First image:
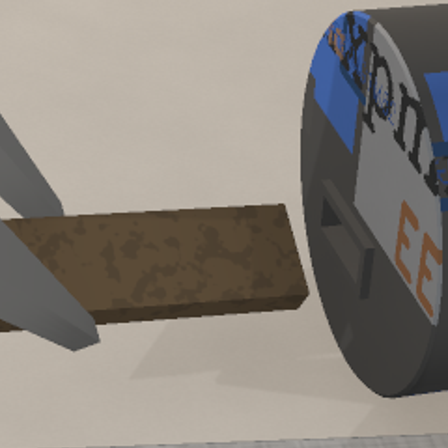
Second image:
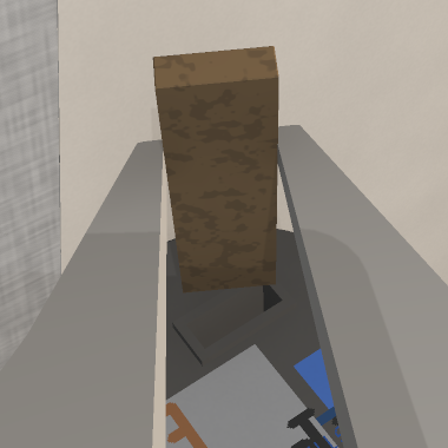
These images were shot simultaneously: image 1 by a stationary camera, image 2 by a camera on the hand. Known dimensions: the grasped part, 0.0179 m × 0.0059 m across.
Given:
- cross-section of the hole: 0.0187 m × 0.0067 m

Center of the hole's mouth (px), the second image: [234, 312]
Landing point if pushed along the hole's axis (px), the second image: [229, 298]
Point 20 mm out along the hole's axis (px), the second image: [231, 254]
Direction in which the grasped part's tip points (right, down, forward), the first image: [0.89, -0.13, 0.44]
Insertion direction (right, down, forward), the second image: [0.06, 0.66, 0.75]
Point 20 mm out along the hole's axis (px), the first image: [233, 251]
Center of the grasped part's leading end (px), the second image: [228, 275]
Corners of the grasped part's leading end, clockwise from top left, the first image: [285, 203], [310, 294], [299, 309], [274, 219]
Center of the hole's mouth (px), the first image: [340, 239]
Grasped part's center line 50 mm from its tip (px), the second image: [218, 127]
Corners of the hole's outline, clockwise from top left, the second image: [185, 324], [262, 277], [282, 300], [204, 348]
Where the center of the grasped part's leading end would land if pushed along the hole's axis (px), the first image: [336, 251]

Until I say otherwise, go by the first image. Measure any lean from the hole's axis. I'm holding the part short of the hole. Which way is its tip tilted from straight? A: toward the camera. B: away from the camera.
B
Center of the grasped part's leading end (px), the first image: [292, 256]

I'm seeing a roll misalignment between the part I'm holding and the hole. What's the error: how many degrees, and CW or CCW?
29.7° CW

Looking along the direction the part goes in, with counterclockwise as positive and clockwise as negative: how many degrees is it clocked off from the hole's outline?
-29.7°

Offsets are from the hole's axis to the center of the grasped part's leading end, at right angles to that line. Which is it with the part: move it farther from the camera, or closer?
Move it closer to the camera, 2.6 mm.

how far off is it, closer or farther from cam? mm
farther, 2.6 mm
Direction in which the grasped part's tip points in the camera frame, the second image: [0.06, 0.58, 0.81]
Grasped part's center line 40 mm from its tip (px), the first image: [78, 270]
